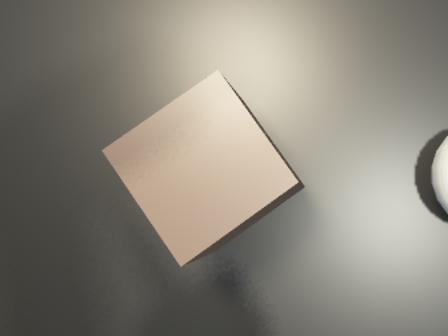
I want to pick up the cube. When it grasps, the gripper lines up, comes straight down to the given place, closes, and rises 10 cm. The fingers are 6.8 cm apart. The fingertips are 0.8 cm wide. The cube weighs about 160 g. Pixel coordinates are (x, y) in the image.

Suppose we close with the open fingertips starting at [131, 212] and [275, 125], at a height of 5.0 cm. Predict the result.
It's held firmly, and lifts cleanly.
